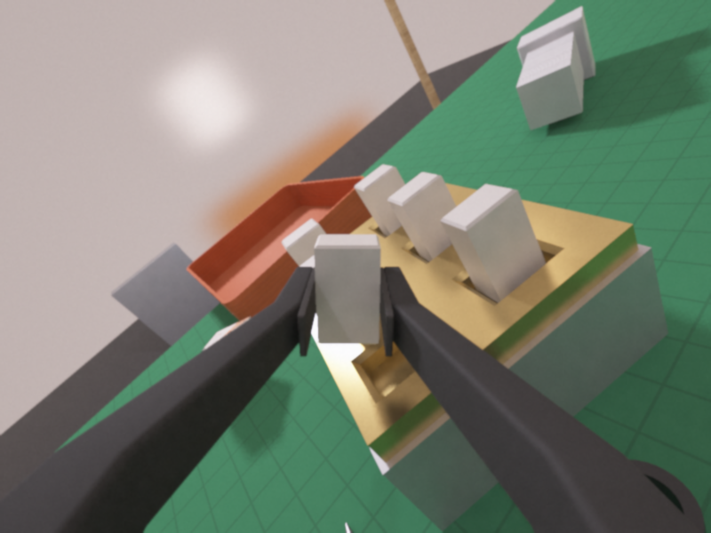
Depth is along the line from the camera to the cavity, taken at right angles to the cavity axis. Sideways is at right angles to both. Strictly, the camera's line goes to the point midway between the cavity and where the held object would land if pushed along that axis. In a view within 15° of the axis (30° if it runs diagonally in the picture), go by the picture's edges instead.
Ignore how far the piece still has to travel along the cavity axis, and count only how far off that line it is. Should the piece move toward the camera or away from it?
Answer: toward
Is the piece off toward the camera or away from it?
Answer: away
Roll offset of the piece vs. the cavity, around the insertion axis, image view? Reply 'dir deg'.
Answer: cw 20
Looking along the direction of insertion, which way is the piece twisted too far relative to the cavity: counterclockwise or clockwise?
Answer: clockwise
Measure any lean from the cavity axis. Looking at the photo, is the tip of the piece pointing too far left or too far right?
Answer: It's pointing too far left.
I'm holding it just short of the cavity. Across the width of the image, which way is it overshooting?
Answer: To the left.
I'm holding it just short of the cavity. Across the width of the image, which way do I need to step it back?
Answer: To the right.
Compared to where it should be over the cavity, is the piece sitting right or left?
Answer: left
